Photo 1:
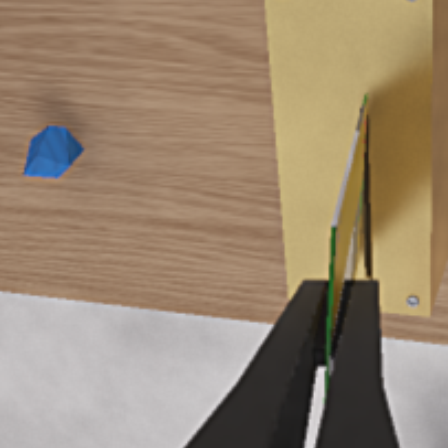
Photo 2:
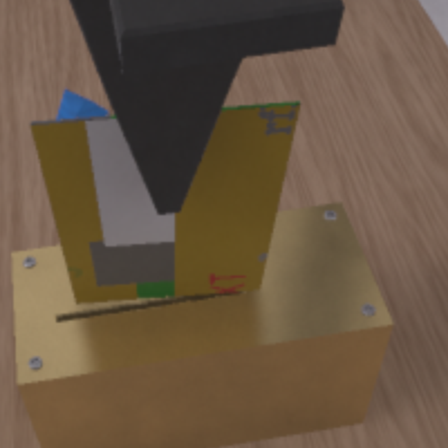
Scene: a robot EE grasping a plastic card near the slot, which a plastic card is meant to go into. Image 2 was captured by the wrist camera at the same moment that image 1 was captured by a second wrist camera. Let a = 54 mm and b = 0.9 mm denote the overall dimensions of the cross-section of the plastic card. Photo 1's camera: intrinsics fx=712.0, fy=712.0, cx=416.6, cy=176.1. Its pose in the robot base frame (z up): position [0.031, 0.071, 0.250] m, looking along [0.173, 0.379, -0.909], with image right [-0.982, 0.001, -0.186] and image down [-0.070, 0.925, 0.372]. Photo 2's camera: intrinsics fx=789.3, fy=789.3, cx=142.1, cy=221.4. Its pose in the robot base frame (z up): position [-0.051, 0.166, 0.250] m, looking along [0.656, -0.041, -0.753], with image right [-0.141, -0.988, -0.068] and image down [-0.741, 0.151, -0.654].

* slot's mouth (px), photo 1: (366,197)
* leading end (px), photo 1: (361,181)
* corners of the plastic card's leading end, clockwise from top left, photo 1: (364,98), (367,98), (358,257), (355,257)
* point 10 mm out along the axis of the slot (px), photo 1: (358,211)
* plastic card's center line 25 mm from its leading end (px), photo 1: (354,217)
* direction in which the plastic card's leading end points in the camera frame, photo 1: [0.00, -0.37, 0.93]
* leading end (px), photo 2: (168,296)
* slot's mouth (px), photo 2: (150,304)
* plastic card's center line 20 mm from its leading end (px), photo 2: (167,264)
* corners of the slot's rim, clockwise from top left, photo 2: (59,315), (239,287), (241,292), (59,320)
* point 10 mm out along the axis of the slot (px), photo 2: (148,283)
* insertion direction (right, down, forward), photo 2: [0.07, 0.65, 0.75]
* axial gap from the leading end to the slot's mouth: 0.8 mm
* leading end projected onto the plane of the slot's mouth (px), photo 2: (168,297)
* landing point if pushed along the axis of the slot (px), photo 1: (362,180)
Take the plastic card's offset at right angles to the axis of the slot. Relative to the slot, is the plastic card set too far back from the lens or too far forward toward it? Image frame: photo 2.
Too far back from the lens, 1.7 mm.
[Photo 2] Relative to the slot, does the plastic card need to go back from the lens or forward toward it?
Forward toward the lens, 1.7 mm.
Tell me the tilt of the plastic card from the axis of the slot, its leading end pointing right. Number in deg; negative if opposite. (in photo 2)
-1.3
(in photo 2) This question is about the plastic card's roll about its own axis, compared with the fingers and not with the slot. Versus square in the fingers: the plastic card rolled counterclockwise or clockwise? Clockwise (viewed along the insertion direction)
clockwise
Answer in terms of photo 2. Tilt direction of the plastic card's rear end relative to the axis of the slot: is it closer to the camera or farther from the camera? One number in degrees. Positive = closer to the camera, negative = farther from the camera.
10.7
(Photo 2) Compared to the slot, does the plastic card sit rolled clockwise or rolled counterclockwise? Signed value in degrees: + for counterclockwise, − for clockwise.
-4.7
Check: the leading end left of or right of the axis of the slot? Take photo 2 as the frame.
right
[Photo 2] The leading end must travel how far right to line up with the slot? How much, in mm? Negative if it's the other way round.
-5.4
